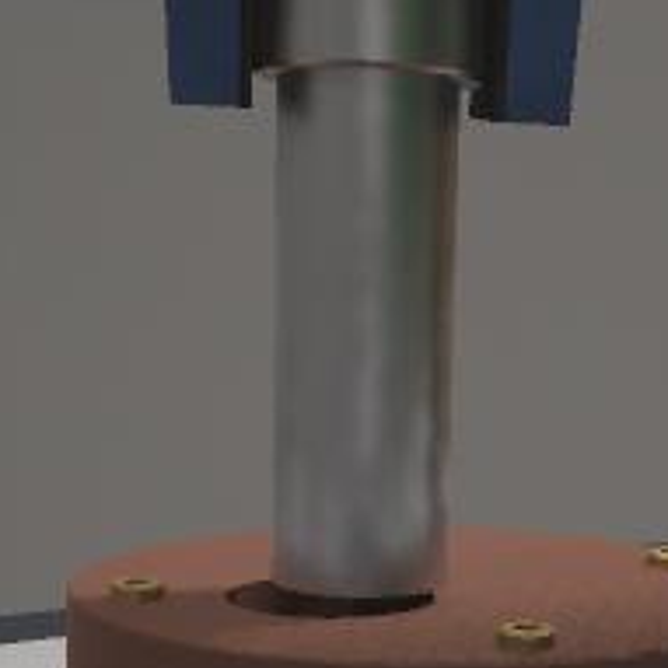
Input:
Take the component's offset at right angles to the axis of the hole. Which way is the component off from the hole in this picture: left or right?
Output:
right
